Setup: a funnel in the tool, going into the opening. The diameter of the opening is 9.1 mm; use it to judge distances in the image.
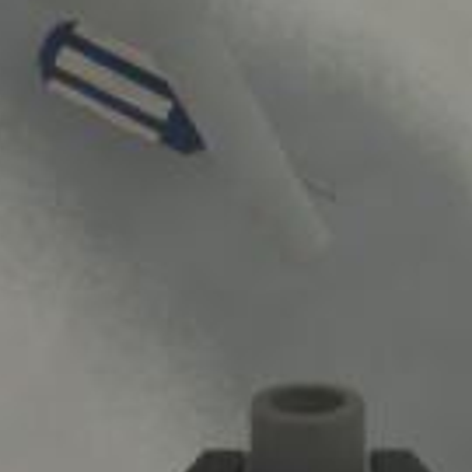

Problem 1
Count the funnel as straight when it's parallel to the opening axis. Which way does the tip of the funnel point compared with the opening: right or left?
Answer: Right
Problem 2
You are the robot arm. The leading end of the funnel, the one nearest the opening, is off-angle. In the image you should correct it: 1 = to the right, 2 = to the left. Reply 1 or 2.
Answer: 2
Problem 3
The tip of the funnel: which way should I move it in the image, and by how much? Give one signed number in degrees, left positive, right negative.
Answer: 30°
